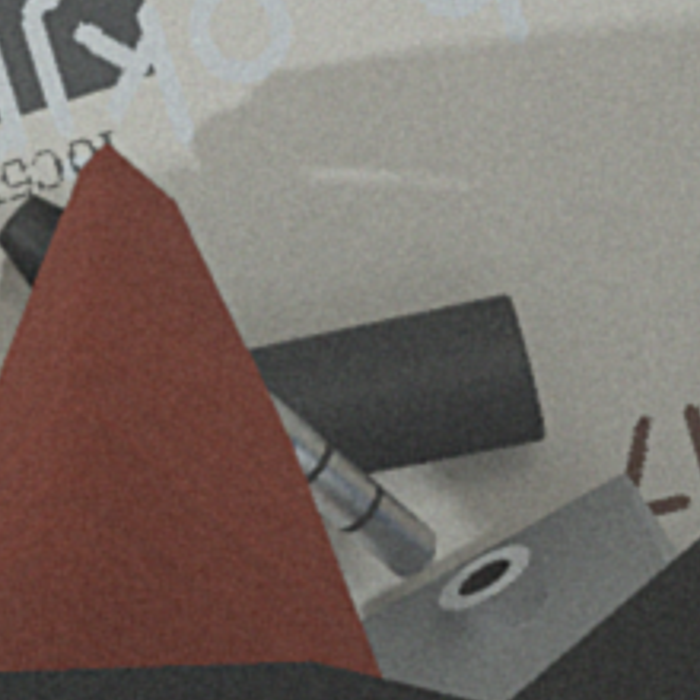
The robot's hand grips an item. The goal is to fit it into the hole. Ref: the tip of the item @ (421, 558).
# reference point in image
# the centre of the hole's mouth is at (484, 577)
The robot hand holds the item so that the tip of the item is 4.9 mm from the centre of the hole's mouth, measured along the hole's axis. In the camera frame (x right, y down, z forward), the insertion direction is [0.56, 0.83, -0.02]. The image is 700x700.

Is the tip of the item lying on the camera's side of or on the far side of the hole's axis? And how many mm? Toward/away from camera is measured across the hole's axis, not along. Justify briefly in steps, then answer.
Tip at (421, 558), hole at (484, 577)
Gap along the axis ≈ 4.9 mm
Pushed straight in, it lands at (446, 596)
Its miss has a component of 4.3 px away from the camera
Scale that way ≈ 3.37 px/mm
Offset = 4.3 / 3.37 = 1.3 mm
Answer: Far side, 1.3 mm
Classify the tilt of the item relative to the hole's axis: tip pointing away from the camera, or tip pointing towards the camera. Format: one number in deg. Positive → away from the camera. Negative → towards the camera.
12
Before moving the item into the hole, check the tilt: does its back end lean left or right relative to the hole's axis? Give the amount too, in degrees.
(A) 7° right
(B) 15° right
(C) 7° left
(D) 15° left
D
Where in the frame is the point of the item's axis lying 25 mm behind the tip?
(252, 416)
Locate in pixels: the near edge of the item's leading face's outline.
(427, 567)
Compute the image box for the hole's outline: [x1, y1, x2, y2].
[457, 558, 510, 596]
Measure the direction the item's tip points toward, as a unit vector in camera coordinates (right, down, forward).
[0.75, 0.64, 0.17]
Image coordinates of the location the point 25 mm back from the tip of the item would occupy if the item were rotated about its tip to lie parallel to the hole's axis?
(292, 365)
